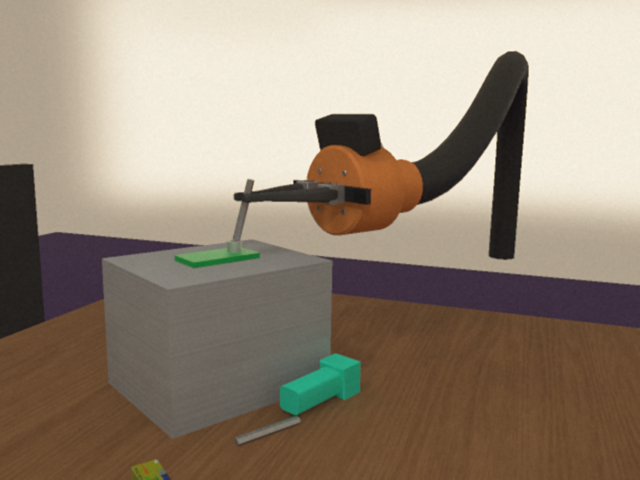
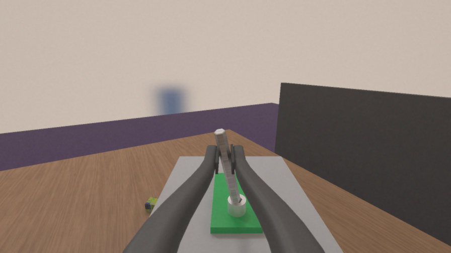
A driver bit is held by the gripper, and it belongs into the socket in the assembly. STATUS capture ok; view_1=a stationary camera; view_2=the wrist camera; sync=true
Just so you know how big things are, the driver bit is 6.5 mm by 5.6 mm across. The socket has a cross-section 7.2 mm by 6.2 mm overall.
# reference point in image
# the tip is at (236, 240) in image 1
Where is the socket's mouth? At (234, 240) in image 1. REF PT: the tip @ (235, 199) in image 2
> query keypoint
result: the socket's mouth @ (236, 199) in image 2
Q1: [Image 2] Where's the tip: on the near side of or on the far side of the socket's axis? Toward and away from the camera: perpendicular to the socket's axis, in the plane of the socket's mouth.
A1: near side
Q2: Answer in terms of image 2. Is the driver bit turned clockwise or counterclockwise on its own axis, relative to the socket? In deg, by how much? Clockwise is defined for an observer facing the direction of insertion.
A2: Can't tell exactly from this view: somewhere between 19.0 degrees clockwise and 14.0 degrees counterclockwise. A closer look or another angle would help.
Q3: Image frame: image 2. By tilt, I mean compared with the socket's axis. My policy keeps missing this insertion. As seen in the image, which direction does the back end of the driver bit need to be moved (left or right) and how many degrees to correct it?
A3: Right, 10.7 degrees
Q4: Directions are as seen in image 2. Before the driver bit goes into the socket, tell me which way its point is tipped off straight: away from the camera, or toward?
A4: Away
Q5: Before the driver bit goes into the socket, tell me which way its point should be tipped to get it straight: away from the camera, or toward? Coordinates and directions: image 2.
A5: Toward
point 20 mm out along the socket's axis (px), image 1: (233, 217)
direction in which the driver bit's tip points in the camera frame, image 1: [-0.26, 0.94, 0.23]
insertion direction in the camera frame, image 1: [-0.02, 0.98, 0.19]
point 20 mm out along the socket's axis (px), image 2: (237, 173)
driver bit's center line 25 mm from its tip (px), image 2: (228, 170)
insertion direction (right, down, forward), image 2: [-0.01, 0.96, 0.29]
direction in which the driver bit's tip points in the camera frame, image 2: [0.19, 0.88, 0.43]
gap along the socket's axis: 0.8 mm
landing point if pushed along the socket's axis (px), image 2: (235, 201)
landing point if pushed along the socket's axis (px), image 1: (236, 240)
